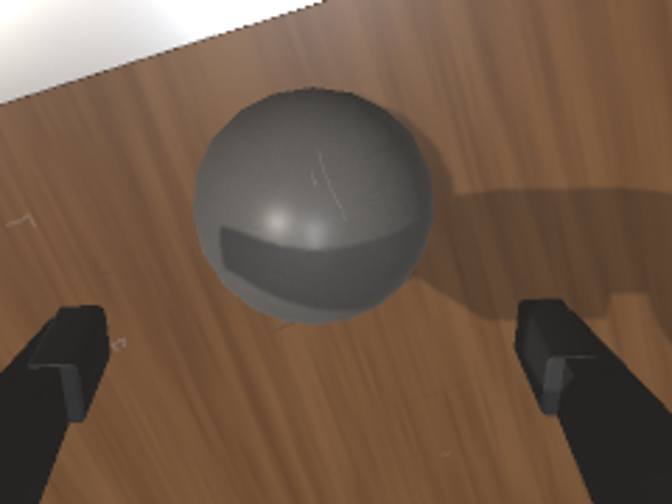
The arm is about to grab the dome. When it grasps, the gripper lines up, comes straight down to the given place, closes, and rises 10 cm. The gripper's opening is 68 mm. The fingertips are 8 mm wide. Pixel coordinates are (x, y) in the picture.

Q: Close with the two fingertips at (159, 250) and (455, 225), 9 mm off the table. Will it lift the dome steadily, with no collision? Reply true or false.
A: true
